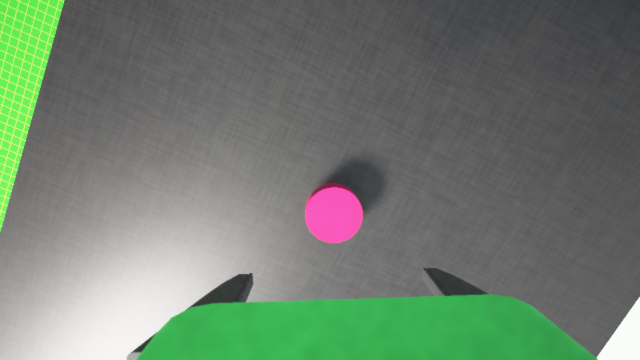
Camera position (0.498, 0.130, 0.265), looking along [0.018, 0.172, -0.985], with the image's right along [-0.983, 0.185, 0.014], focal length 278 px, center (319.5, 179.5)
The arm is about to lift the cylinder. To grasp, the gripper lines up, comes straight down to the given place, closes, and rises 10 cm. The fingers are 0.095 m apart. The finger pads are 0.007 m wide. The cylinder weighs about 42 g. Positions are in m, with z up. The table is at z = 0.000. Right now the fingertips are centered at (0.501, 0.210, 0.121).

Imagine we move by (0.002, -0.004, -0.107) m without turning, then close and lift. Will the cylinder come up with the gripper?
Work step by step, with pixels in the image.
Open fingertips: (275, 215) and (376, 212)
Their height above the table: 0.014 m
Way in: clear.
The fingers overlap it by 0.008 m from their tips.
Width at the pads: 0.051 m
Once gripped, the pads press on it head-on.
Weight: about 42 g
Center of mass: (333, 212), 0.001 m horizontally from the middle of where it's gripped
The pads can hold that.
Answer: Yes

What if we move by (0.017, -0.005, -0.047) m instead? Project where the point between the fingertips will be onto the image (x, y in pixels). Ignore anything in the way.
(309, 240)

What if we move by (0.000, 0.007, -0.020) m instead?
(337, 269)

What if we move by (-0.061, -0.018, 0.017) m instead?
(457, 238)

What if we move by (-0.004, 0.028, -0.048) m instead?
(344, 276)

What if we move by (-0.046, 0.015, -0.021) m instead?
(410, 267)

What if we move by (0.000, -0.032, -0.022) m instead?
(326, 210)

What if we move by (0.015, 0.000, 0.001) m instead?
(311, 281)
